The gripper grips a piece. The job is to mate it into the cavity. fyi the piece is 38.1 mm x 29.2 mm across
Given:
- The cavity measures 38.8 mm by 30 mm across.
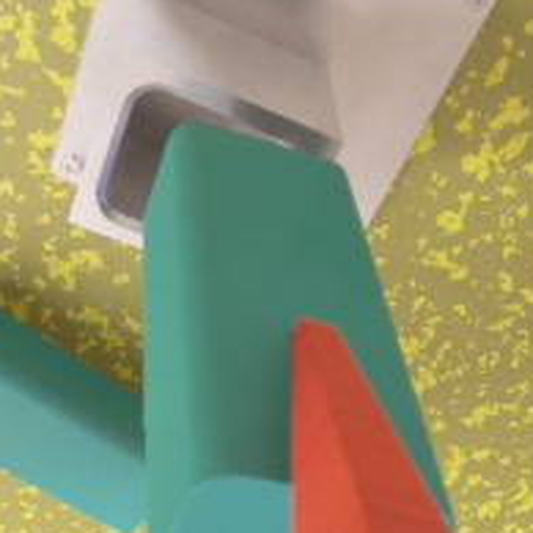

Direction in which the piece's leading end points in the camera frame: [-0.08, -0.74, 0.66]
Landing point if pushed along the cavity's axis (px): (244, 174)

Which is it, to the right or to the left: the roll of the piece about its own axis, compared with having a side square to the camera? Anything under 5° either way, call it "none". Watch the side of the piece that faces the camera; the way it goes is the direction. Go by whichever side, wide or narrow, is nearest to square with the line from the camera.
Right
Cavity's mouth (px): (201, 183)
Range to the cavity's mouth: 20.1 cm
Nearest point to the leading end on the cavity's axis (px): (199, 214)
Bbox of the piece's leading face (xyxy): [136, 112, 357, 282]

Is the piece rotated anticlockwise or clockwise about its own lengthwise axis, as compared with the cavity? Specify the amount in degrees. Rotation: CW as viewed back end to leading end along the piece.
3° anticlockwise
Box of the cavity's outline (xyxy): [97, 83, 310, 269]
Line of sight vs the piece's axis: 32°

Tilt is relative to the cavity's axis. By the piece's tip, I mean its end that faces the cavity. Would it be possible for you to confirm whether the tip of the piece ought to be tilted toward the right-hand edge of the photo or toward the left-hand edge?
It ought to be tilted toward the right-hand edge.
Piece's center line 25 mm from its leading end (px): (255, 278)
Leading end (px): (244, 204)

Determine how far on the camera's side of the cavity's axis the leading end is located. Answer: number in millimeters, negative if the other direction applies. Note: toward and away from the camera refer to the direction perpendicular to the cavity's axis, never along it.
2.6

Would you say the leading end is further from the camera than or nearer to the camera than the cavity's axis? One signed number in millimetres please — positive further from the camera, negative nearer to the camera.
-2.6

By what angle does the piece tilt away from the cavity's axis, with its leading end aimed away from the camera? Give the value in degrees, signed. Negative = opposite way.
-6
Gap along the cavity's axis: 14.8 mm
